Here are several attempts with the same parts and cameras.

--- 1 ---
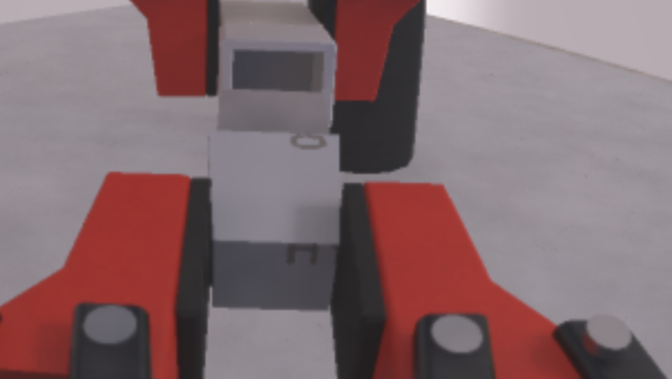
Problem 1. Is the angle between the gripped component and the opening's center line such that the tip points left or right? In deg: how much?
Right, 6.8 degrees

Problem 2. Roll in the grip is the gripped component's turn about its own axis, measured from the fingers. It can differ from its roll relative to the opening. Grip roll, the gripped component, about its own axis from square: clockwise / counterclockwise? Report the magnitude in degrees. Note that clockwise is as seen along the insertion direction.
0.0 degrees

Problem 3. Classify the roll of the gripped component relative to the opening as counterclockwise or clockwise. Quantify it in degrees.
0.0 degrees

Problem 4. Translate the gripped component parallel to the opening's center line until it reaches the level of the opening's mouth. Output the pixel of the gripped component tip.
(261, 88)

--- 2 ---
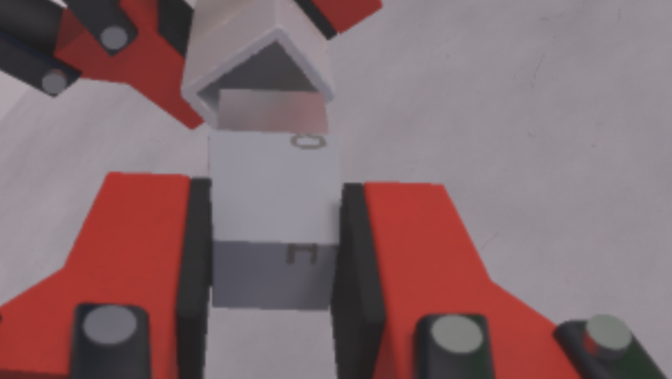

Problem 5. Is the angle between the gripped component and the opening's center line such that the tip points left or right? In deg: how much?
Right, 0.3 degrees

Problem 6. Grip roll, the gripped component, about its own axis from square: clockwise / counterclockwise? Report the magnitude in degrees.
0.0 degrees

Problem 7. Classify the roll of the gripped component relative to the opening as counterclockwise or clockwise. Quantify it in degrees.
Clockwise, 38.9 degrees

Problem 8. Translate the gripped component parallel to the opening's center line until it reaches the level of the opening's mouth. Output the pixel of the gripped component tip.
(269, 95)

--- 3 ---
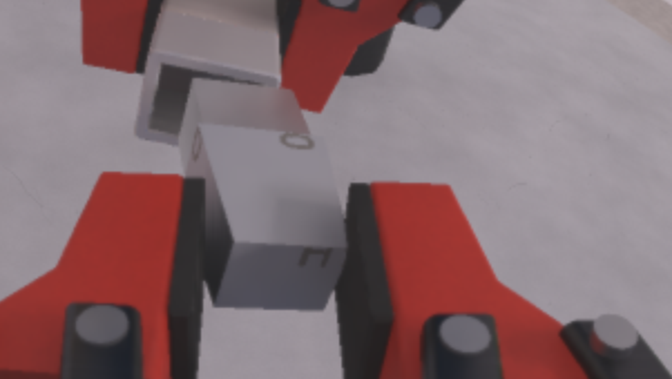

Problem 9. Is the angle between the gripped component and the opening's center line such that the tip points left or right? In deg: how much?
Left, 10.8 degrees

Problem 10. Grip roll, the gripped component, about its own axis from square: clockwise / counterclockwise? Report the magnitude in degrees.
Clockwise, 11.9 degrees

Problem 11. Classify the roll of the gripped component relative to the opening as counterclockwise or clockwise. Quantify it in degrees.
Clockwise, 0.4 degrees

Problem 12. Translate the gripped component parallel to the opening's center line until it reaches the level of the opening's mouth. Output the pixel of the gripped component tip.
(234, 105)

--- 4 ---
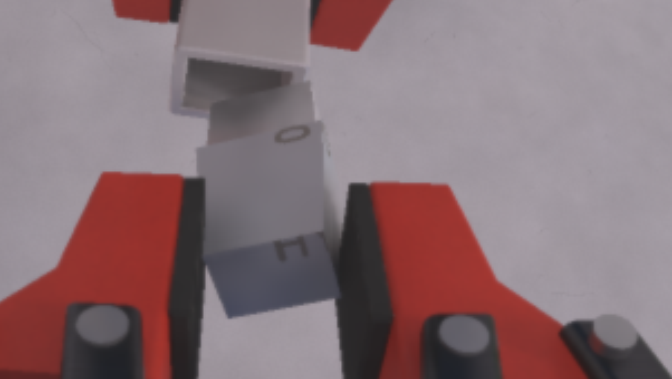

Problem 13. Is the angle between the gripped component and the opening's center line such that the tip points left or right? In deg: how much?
Left, 1.9 degrees

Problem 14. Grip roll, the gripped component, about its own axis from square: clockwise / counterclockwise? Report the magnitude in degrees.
Counterclockwise, 17.4 degrees

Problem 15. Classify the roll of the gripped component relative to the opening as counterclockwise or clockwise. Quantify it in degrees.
Counterclockwise, 24.2 degrees

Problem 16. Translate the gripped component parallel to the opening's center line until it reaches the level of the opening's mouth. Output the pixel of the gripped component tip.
(271, 96)

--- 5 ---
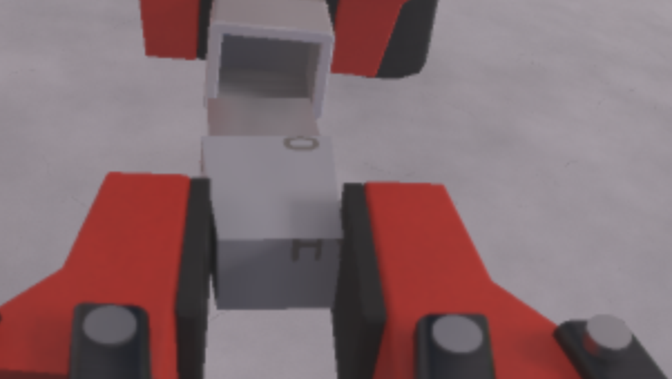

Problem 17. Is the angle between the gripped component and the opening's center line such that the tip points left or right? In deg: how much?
Left, 3.9 degrees

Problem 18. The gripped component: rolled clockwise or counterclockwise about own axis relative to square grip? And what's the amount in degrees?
0.0 degrees

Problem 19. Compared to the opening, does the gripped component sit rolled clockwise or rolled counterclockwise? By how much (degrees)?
Counterclockwise, 3.4 degrees

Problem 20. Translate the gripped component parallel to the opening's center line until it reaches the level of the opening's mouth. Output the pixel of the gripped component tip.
(256, 93)

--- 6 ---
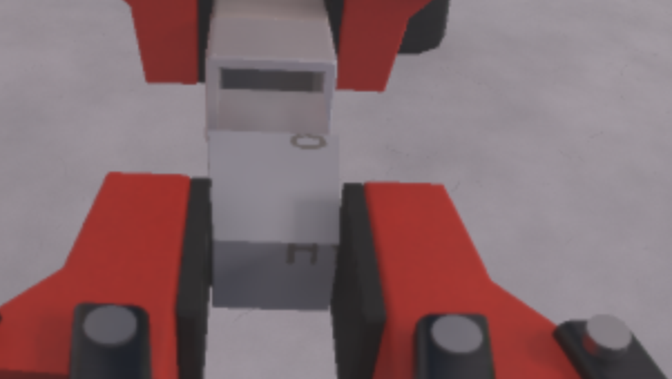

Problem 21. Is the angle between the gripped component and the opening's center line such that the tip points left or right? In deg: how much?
0.0 degrees

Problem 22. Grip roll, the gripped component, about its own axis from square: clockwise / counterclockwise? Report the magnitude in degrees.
0.0 degrees

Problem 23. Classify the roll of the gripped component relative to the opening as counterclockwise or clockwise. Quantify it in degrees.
0.0 degrees

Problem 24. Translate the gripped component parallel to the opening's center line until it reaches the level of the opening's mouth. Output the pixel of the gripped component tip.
(269, 104)

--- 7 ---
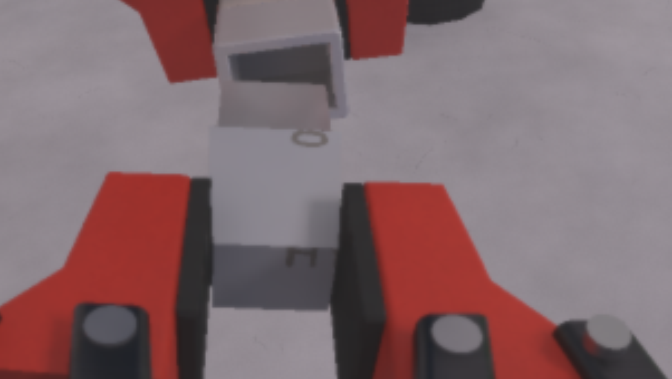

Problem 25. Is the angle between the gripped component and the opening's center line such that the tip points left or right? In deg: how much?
Right, 0.7 degrees

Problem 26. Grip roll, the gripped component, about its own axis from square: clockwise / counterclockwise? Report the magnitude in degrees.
0.0 degrees

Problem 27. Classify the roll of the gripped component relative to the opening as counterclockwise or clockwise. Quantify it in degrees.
Clockwise, 10.7 degrees

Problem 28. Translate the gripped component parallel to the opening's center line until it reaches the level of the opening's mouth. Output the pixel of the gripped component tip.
(270, 85)

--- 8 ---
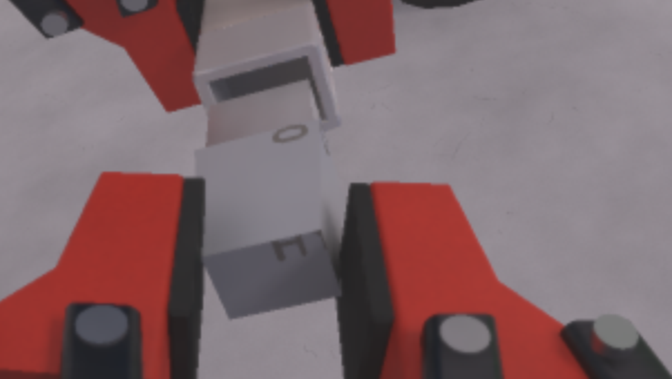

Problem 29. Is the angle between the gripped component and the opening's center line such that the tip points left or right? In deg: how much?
0.0 degrees

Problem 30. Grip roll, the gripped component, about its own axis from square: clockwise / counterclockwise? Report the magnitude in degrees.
Counterclockwise, 19.2 degrees

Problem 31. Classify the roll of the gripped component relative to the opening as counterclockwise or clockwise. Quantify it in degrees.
0.0 degrees

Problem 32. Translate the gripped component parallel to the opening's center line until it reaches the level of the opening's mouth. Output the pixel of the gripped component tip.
(268, 102)
